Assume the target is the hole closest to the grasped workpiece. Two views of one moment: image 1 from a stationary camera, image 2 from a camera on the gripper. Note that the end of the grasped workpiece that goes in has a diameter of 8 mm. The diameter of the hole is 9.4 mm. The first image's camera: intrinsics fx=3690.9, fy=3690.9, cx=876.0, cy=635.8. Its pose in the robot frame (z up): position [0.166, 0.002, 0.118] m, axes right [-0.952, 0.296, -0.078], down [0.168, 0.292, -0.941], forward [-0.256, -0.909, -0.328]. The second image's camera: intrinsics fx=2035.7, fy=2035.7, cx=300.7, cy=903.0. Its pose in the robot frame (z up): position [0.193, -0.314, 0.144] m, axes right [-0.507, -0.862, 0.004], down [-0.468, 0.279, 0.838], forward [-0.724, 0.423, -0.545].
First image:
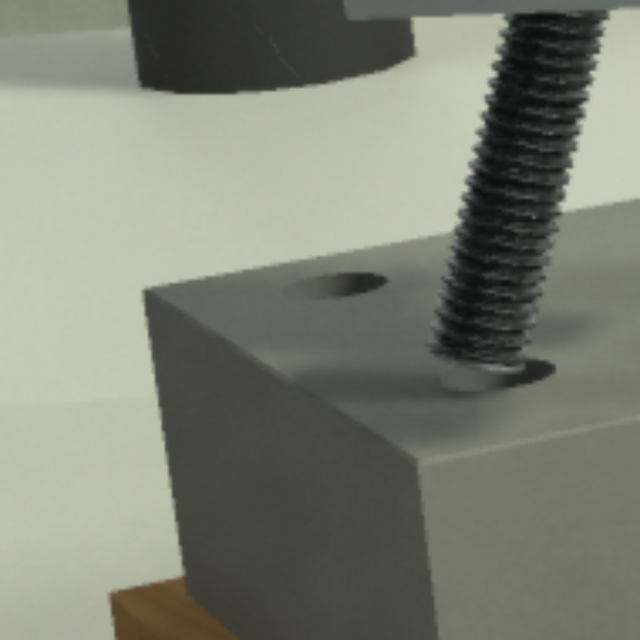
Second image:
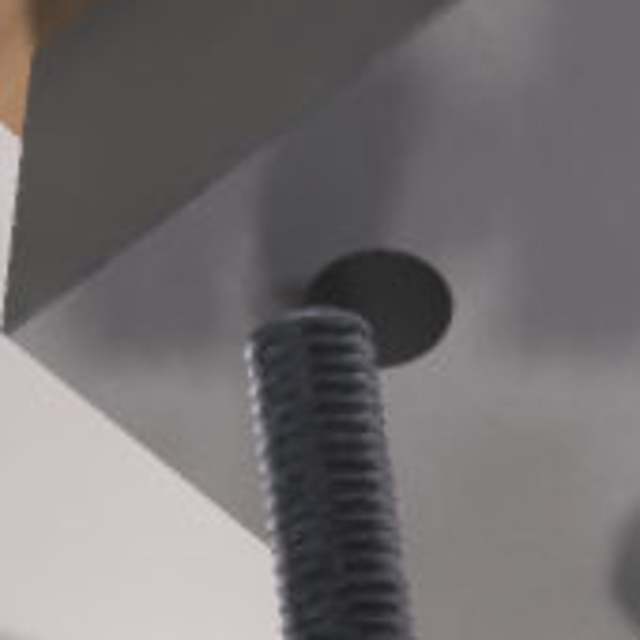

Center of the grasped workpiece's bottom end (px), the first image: [475, 358]
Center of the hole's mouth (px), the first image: [496, 374]
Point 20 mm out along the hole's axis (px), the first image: [467, 121]
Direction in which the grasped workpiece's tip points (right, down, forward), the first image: [-0.25, 0.93, 0.28]
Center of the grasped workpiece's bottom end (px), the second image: [308, 338]
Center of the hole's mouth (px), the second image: [377, 310]
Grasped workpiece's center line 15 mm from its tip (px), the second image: [339, 564]
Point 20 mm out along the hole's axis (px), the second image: [386, 553]
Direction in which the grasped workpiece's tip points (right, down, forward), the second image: [-0.12, -0.96, 0.25]
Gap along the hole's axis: 0.0024 m
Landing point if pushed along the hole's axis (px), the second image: [308, 311]
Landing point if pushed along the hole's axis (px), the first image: [478, 389]
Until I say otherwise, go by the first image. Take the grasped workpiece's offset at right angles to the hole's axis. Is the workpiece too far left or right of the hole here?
left
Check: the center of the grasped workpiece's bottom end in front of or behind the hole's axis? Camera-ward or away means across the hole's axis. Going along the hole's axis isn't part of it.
In front
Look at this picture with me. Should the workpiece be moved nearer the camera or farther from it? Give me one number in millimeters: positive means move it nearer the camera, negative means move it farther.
-4.0 mm
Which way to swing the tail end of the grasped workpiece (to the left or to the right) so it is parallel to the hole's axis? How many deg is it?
Left, 19 degrees
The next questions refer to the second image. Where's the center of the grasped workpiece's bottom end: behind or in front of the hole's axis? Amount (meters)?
In front, 0.0002 m
